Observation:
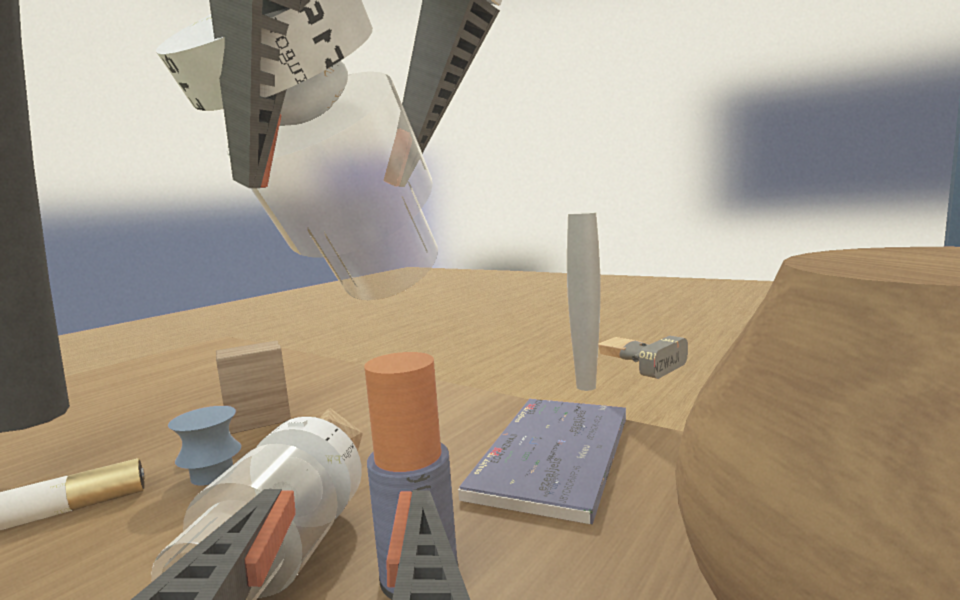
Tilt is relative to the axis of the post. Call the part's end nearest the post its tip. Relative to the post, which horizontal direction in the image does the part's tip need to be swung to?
Left
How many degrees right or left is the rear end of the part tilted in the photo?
19° left.
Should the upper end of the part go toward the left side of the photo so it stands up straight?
No
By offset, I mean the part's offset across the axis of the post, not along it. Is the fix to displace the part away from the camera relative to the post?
Yes
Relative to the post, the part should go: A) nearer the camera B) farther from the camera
B
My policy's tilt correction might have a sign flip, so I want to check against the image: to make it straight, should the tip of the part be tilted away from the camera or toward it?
The tip should be tilted toward the camera.
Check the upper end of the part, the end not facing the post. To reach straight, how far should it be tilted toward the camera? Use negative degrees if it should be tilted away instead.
-29°
